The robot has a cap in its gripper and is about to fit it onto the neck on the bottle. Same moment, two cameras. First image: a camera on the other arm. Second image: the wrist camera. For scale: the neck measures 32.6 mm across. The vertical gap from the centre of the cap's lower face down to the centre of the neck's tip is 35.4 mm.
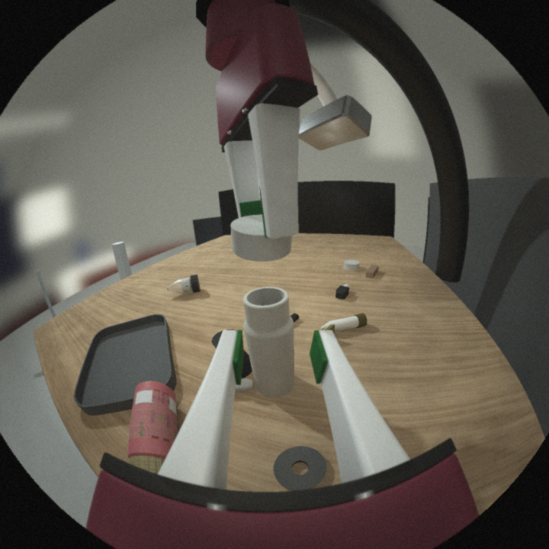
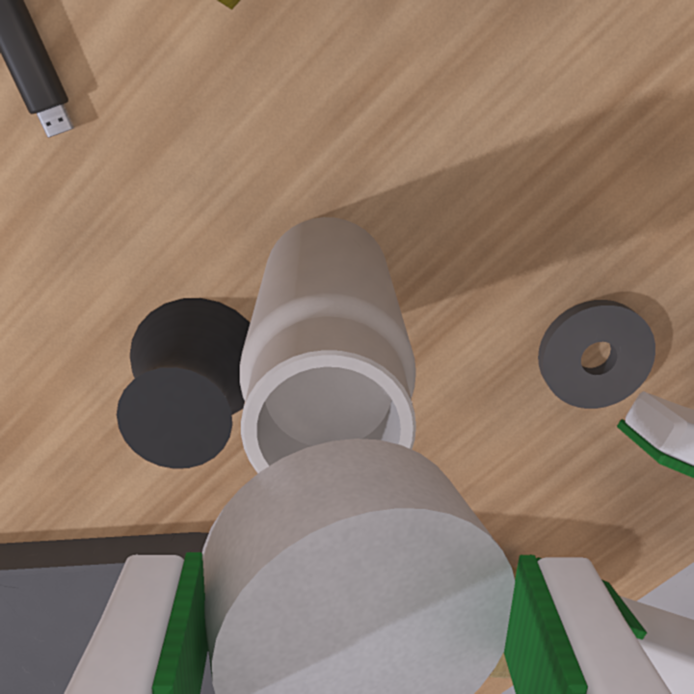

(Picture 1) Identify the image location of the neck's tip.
(265, 296)
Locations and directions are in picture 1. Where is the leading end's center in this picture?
(261, 247)
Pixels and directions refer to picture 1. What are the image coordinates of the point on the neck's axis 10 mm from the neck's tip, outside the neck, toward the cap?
(264, 283)
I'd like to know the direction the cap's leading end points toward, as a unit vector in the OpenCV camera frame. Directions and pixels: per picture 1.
[-0.04, 0.83, 0.55]
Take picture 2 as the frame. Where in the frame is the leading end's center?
(337, 557)
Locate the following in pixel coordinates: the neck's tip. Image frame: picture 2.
(328, 432)
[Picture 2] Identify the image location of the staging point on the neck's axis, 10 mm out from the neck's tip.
(329, 461)
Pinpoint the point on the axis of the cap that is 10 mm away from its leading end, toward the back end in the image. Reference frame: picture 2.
(358, 608)
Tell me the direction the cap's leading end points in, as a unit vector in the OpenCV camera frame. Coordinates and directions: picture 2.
[-0.27, -0.37, 0.89]
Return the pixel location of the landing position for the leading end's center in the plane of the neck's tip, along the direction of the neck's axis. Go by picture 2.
(334, 431)
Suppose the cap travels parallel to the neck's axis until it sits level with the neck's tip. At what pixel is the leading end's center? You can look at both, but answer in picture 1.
(266, 296)
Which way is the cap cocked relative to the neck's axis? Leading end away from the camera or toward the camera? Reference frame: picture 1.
Away
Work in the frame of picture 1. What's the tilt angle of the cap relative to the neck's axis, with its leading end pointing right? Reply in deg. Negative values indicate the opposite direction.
-5
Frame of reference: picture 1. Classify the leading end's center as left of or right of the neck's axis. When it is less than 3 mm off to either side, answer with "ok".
ok
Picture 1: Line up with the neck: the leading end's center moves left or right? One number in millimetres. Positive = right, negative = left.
-1
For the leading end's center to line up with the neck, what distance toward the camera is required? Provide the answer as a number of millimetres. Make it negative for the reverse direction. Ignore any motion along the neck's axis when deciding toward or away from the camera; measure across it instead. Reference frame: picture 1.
-1
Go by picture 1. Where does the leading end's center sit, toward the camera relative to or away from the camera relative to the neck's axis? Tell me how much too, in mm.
1 mm toward
